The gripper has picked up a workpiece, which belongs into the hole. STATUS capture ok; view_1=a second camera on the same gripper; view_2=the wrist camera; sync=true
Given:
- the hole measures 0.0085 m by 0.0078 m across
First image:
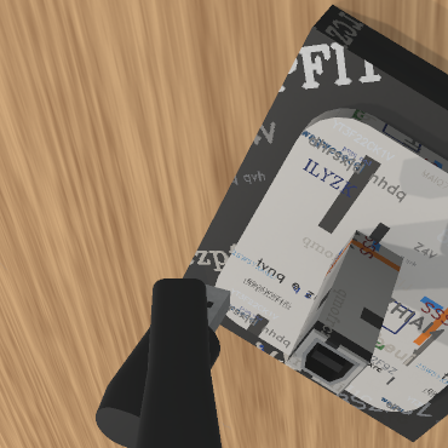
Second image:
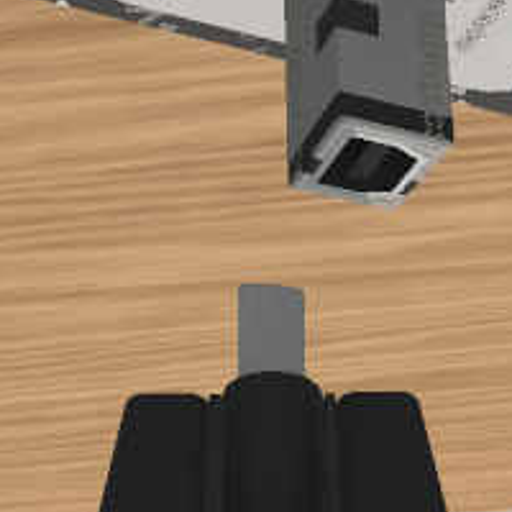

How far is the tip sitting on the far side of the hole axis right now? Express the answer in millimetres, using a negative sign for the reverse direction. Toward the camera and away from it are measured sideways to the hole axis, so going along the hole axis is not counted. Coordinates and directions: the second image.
24.1
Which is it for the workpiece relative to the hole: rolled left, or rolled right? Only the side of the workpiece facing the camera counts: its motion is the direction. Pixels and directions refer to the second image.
Left
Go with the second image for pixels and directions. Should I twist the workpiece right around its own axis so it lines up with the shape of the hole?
Yes
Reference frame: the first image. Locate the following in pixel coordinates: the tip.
(211, 299)
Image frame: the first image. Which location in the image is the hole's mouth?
(326, 364)
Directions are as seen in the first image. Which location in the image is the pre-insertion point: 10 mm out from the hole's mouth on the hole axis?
(313, 398)
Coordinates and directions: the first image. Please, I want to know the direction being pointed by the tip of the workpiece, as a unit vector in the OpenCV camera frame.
[0.38, -0.61, 0.69]
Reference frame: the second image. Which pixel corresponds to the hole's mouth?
(369, 167)
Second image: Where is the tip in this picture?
(271, 300)
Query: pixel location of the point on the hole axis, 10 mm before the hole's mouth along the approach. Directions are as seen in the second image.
(373, 256)
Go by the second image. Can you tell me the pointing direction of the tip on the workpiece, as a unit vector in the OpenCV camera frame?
[-0.01, -0.93, 0.37]
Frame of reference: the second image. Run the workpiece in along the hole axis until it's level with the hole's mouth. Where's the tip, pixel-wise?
(271, 290)
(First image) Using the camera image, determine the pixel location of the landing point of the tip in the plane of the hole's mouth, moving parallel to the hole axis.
(213, 295)
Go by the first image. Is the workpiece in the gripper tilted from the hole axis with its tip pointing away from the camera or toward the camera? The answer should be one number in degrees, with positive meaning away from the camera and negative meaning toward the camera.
0
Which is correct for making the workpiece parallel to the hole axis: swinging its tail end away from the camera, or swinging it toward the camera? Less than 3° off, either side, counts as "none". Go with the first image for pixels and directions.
none
